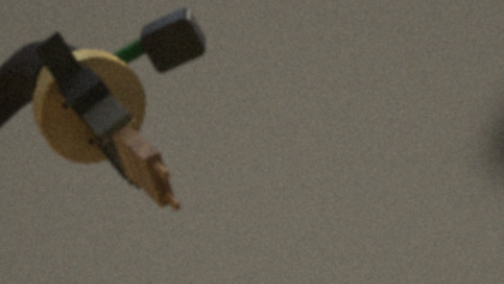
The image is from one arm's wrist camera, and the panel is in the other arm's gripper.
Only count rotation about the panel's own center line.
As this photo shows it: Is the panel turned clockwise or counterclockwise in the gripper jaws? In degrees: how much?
clockwise, 13.8 degrees
